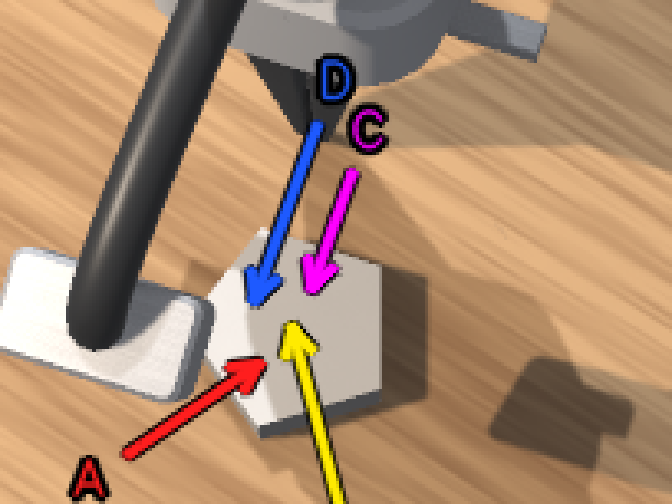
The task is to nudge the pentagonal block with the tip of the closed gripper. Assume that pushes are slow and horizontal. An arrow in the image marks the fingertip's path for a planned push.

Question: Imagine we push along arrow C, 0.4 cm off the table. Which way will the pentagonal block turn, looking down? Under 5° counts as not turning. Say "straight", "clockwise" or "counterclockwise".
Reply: straight
